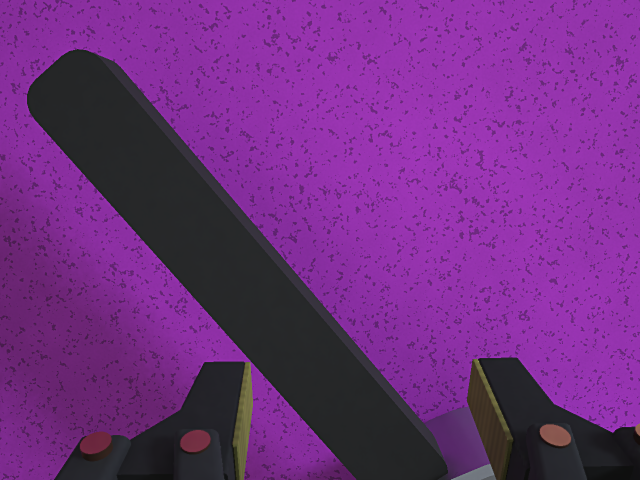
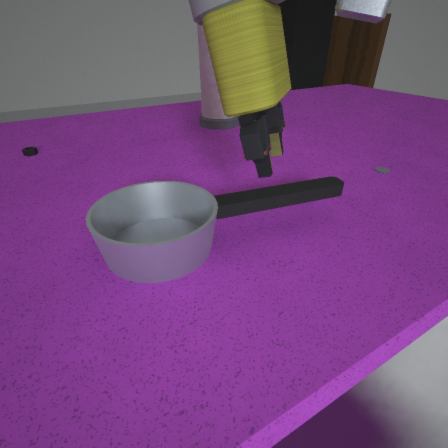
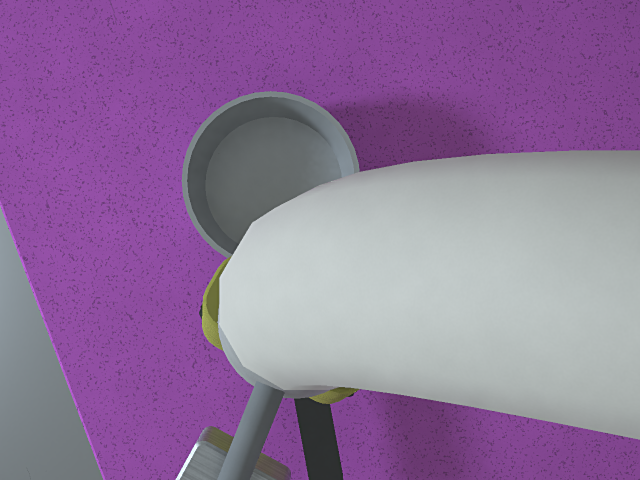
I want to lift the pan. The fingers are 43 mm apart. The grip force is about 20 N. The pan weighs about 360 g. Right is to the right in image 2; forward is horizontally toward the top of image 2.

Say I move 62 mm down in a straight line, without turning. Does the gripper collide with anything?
Yes
